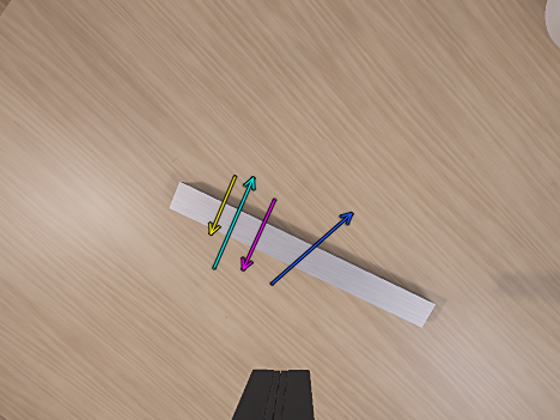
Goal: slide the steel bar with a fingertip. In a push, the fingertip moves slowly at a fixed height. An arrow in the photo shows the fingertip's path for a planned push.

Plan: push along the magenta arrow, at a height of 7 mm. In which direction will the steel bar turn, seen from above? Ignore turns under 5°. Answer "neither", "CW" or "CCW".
CCW
